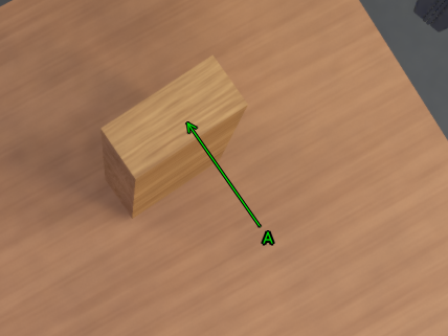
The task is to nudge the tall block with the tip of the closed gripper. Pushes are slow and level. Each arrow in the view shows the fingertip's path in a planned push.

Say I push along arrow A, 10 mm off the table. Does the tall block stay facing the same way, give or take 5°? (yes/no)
no
